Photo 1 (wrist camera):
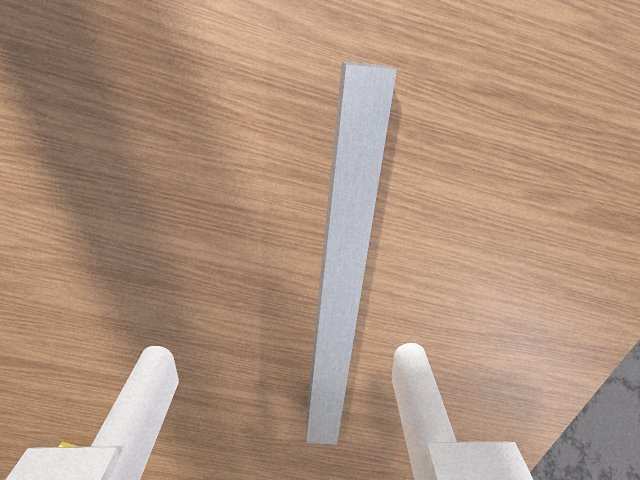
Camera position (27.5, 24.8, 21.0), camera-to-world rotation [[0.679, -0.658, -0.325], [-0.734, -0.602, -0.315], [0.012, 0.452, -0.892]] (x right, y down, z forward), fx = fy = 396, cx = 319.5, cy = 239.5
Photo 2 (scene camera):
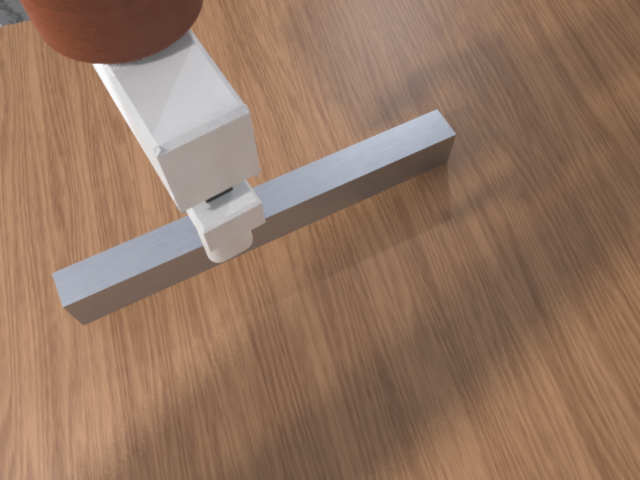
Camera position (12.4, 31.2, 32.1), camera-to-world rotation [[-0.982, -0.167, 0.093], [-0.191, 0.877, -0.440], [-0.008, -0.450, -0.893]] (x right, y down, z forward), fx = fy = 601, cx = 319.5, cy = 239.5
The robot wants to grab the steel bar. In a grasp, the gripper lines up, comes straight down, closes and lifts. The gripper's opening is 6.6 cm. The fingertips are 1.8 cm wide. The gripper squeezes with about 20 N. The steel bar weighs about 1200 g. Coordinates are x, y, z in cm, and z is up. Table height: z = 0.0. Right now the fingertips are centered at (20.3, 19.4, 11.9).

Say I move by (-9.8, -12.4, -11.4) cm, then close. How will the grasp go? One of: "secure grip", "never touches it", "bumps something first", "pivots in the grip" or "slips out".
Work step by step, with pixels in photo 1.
Open fingertips: (291, 410) and (380, 409)
Their height above the table: 0.5 cm
Way in: clear.
The fingers overlap it by 2.5 cm from their tips.
Width at the pads: 2.1 cm
Once gripped, the pads press on it head-on.
Weight: about 1200 g
Center of mass: (339, 286), 11.6 cm horizontally from the middle of where it's gripped
That's more twist than the pads can resist.
Answer: pivots in the grip
